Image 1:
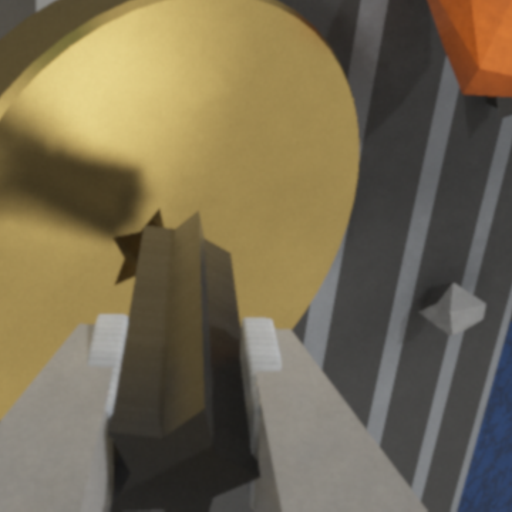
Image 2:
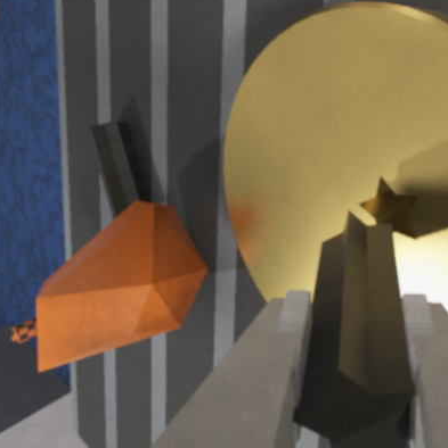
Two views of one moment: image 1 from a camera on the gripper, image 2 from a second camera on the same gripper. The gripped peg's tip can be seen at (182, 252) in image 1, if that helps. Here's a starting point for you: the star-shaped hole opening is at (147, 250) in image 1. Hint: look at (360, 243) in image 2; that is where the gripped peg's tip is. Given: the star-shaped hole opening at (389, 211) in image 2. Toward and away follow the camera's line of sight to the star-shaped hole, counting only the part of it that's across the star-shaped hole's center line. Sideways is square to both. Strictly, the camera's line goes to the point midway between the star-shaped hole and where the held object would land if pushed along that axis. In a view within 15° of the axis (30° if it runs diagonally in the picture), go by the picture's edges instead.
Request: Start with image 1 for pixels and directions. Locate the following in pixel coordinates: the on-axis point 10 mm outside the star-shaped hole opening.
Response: (169, 273)
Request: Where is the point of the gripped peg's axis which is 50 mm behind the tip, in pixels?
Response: (177, 449)
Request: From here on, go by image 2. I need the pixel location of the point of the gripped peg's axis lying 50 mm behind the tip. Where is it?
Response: (358, 402)
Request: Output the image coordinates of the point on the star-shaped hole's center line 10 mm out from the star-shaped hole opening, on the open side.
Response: (371, 223)
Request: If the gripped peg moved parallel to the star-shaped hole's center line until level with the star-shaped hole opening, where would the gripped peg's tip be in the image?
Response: (382, 228)
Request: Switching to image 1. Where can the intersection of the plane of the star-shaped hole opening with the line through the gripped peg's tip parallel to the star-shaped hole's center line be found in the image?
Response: (155, 226)
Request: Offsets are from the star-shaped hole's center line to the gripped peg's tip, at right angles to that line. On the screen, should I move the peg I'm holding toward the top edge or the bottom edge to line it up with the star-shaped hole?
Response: bottom
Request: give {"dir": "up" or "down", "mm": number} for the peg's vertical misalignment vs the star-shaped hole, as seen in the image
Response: {"dir": "up", "mm": 5.3}
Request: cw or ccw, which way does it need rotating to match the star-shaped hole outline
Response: ccw
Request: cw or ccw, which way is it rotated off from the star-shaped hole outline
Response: cw
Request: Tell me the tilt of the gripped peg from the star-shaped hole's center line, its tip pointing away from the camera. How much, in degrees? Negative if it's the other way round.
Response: +25
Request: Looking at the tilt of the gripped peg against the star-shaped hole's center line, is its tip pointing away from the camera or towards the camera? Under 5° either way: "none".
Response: Away
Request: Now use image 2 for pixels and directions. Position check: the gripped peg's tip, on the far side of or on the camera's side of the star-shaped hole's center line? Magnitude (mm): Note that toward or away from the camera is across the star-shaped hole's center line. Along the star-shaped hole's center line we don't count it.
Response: Far side, 5.4 mm
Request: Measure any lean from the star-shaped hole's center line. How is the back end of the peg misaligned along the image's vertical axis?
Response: Tilted down
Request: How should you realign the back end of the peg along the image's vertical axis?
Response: Tilt it up
